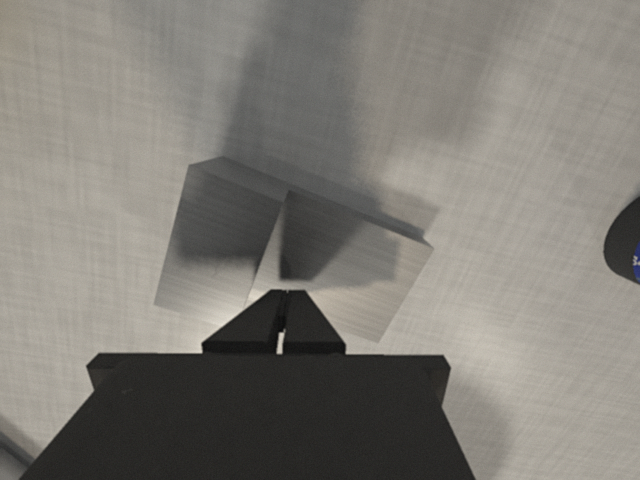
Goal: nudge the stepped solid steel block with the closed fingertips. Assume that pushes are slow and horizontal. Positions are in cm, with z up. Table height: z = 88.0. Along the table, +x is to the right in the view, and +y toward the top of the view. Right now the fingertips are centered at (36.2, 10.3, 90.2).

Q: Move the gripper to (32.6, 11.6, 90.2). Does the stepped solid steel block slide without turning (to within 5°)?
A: No

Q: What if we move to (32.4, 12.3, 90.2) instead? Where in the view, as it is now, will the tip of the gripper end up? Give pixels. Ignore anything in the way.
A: (197, 255)
